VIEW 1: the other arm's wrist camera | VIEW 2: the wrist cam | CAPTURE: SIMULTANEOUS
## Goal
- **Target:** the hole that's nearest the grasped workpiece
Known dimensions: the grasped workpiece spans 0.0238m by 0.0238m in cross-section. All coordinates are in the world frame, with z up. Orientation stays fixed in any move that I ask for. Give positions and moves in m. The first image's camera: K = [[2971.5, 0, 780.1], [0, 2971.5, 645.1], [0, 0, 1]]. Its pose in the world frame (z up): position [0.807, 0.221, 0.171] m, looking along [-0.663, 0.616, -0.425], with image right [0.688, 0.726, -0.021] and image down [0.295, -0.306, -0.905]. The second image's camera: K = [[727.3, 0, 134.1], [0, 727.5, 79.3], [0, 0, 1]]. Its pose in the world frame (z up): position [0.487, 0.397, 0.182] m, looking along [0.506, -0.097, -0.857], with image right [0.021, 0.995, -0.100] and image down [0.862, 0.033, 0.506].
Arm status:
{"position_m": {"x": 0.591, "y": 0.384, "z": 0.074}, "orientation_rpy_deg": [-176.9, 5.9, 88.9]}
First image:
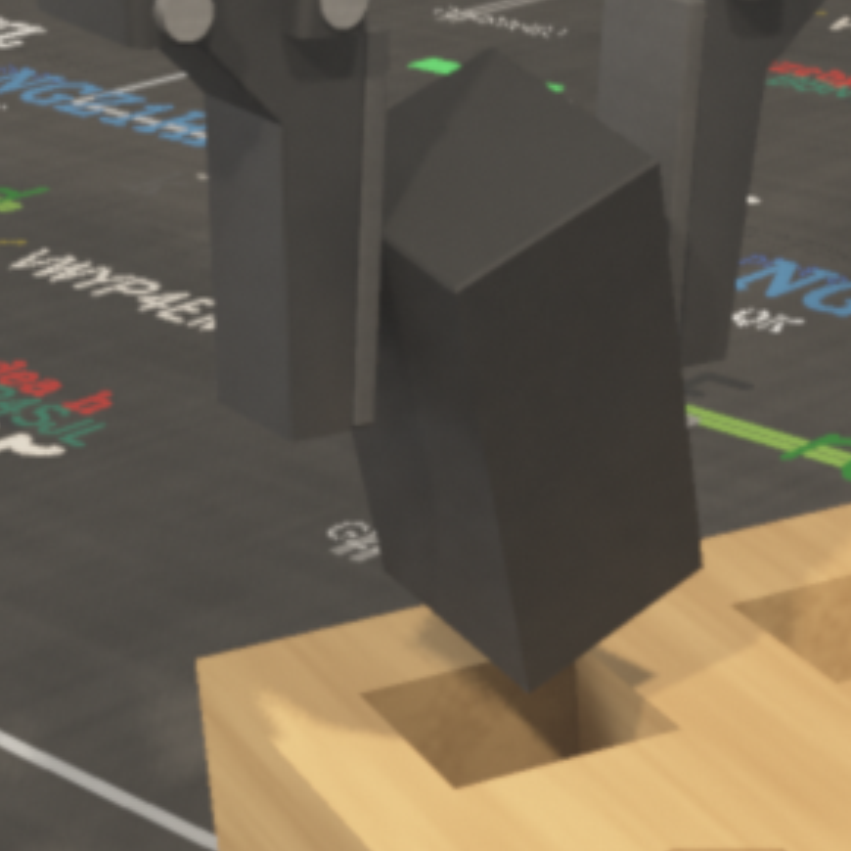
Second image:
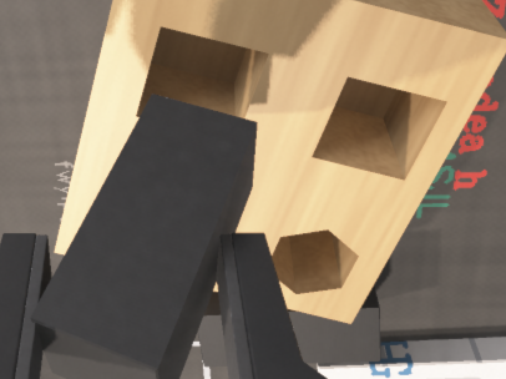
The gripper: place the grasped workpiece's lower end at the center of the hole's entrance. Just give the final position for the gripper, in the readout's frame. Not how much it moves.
{"x": 0.587, "y": 0.383, "z": 0.057}

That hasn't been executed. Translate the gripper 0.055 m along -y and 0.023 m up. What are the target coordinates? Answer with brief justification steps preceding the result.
Now at {"x": 0.591, "y": 0.384, "z": 0.074}
Move by {"x": 0.000, "y": -0.055, "z": 0.023}
x: 0.591 + 0.000 = 0.591
y: 0.384 - 0.055 = 0.329
z: 0.074 + 0.023 = 0.097
Final answer: {"x": 0.591, "y": 0.329, "z": 0.097}
